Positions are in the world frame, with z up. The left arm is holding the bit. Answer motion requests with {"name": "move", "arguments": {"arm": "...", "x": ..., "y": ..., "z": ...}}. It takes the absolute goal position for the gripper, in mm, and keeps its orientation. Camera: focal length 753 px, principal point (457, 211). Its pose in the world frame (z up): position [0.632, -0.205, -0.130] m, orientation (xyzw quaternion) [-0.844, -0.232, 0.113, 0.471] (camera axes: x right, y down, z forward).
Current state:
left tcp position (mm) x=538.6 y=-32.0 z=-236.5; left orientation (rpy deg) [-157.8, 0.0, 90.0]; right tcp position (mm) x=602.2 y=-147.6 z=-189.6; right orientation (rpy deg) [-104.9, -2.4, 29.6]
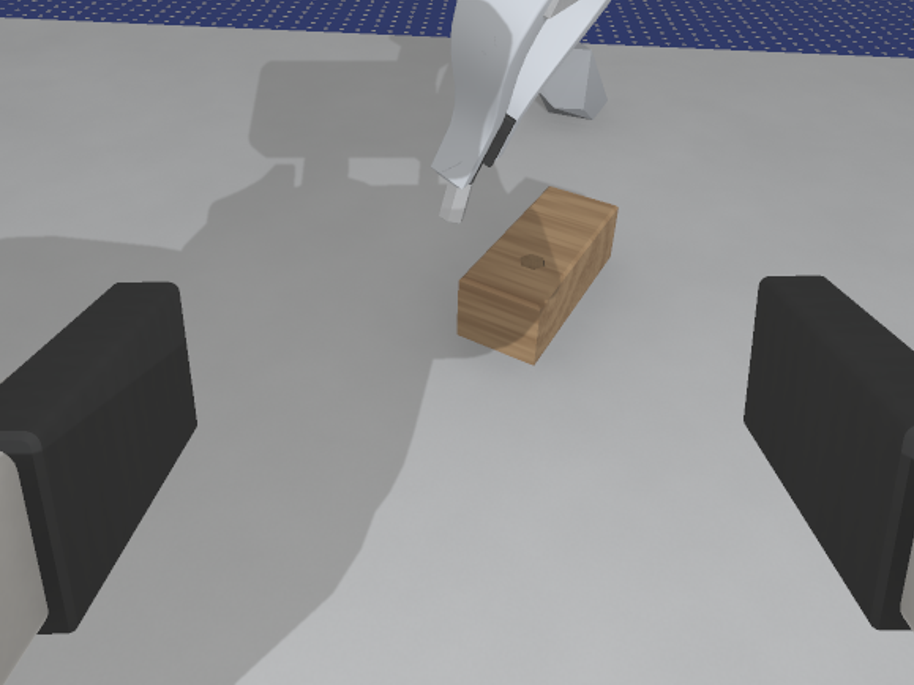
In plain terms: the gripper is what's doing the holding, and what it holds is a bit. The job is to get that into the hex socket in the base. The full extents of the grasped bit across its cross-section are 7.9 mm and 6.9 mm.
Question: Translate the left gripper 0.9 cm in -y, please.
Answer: {"name": "move", "arguments": {"arm": "left", "x": 538.6, "y": -41.0, "z": -236.5}}
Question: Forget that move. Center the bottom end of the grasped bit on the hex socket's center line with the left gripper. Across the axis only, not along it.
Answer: {"name": "move", "arguments": {"arm": "left", "x": 560.6, "y": -18.0, "z": -236.5}}
